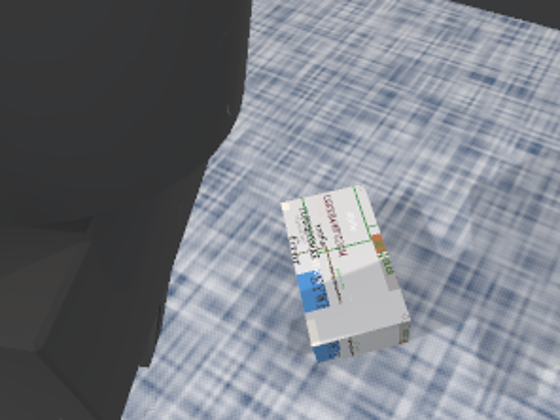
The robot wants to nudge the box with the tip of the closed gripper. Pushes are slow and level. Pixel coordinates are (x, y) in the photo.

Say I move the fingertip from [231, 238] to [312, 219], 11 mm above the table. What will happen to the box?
It slides, and turns clockwise by about 25° (seen from above).
